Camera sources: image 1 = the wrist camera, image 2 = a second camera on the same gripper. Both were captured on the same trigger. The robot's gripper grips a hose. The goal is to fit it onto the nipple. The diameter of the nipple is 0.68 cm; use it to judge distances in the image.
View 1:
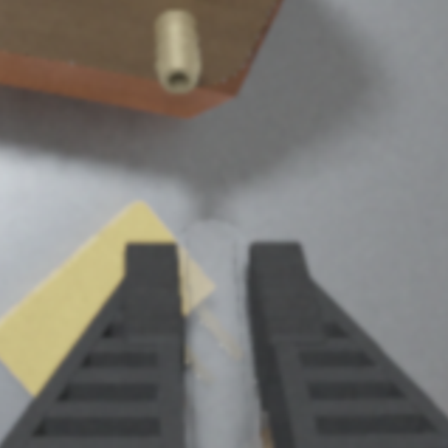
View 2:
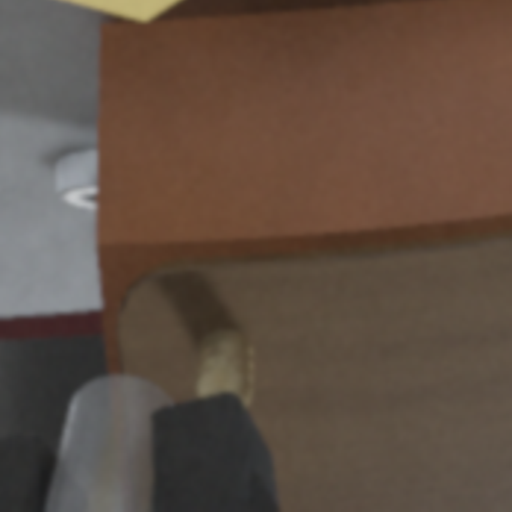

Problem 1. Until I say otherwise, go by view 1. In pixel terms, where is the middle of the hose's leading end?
x=210, y=241

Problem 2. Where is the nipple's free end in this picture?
x=178, y=80

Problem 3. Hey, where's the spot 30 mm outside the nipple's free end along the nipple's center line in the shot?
x=186, y=235

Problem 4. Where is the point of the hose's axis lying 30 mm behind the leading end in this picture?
x=219, y=414

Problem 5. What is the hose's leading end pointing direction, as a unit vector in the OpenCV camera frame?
[0.01, -0.79, 0.61]

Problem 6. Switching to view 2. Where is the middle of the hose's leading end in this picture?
x=123, y=414

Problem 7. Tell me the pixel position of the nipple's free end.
x=223, y=405

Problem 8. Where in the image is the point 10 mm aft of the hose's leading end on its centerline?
x=113, y=479

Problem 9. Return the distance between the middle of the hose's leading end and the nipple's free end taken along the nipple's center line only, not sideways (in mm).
19.7 mm

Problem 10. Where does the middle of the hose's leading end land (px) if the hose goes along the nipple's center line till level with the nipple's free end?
x=144, y=318

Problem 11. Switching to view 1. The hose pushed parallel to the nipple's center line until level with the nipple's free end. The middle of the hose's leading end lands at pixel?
x=203, y=146

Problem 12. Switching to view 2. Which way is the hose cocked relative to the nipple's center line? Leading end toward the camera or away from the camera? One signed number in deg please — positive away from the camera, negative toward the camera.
-2.7

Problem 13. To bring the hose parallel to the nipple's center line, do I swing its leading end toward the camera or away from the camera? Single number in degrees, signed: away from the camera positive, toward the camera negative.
2.7

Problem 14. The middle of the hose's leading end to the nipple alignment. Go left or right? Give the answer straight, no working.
Right

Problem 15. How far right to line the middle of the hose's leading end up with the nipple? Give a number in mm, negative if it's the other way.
10.1

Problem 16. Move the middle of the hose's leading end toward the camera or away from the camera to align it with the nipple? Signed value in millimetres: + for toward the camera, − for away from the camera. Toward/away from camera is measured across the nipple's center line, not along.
-11.0

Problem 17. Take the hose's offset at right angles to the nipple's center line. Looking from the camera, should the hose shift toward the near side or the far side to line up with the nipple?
Far side

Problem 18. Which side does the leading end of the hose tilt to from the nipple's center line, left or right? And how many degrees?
Left, 1.8 degrees

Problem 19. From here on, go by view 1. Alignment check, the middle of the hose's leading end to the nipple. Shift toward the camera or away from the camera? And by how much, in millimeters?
Toward, 14.6 mm

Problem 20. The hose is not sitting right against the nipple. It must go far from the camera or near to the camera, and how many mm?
Near to the camera, by 14.6 mm.

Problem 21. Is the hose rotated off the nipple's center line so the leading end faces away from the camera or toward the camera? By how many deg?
Away, 3.3 degrees

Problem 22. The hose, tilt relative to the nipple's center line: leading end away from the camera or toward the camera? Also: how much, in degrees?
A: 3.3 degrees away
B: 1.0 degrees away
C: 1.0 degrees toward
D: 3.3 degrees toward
A
